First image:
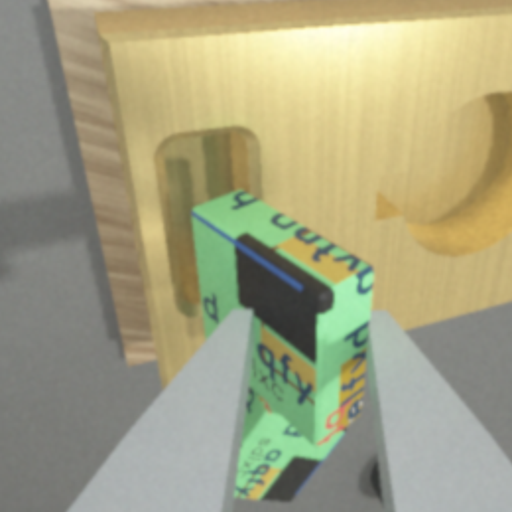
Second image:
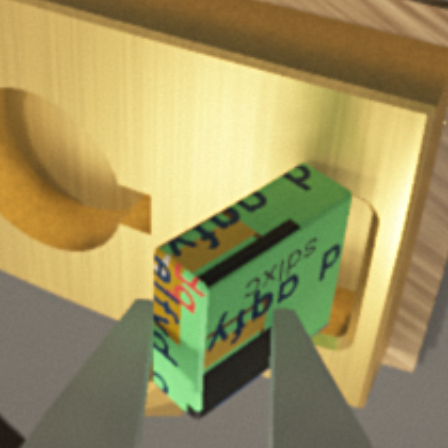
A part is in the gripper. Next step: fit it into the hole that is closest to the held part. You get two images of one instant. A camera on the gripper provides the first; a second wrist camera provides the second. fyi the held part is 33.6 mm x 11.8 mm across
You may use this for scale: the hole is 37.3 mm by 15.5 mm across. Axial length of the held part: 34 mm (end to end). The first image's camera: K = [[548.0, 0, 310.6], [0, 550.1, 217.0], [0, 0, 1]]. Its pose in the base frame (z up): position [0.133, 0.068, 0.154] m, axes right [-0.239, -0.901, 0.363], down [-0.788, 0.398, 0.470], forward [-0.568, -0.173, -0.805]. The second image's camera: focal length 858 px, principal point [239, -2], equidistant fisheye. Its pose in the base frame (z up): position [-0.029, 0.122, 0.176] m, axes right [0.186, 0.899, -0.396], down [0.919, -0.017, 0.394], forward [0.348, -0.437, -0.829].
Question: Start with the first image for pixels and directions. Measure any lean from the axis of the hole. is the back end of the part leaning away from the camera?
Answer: yes
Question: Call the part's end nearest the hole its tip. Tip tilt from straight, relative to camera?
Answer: 7° toward the camera.
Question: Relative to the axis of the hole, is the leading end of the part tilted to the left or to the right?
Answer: Left
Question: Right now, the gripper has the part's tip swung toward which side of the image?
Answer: Left
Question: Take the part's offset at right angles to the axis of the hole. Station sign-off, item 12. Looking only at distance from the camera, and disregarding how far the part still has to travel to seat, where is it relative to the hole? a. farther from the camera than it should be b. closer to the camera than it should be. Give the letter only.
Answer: a
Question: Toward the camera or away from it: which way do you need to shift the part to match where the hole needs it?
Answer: Toward
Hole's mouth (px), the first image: [215, 229]
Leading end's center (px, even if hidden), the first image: [222, 270]
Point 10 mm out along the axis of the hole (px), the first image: [228, 256]
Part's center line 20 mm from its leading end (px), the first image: [288, 320]
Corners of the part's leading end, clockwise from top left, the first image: [192, 209], [240, 190], [247, 320], [207, 343]
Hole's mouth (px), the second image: [317, 271]
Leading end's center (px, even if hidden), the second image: [317, 247]
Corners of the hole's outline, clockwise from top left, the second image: [287, 184], [371, 209], [342, 347], [270, 323]
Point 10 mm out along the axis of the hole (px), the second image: [298, 306]
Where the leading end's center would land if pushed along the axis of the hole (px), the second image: [321, 239]
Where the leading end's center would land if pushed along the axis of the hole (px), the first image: [220, 264]
